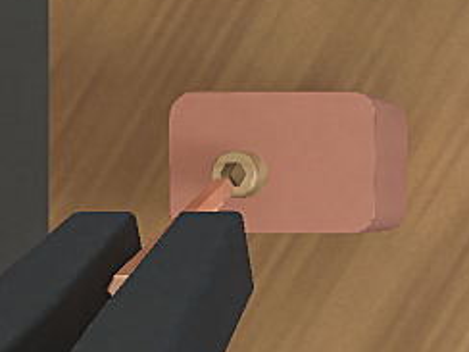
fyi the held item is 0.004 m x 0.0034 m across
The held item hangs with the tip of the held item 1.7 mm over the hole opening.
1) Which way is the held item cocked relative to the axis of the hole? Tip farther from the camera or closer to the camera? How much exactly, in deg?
Farther, 14°
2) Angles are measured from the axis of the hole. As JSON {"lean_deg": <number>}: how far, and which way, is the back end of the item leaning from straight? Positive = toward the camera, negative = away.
{"lean_deg": 14}
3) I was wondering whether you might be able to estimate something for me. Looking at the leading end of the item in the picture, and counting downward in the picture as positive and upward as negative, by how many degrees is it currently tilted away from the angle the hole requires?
-10°
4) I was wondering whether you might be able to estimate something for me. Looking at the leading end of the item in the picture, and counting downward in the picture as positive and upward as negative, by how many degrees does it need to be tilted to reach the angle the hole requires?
+10°
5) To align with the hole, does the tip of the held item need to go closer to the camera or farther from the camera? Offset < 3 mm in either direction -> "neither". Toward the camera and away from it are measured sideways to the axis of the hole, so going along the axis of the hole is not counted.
neither
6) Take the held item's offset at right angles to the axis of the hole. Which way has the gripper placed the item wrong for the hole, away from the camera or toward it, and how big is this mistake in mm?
Away from the camera, 1.0 mm.
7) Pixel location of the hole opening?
(233, 174)
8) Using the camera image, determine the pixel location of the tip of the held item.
(223, 187)
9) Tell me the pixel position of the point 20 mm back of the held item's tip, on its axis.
(201, 209)
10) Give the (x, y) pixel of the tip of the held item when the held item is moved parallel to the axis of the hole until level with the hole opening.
(227, 187)
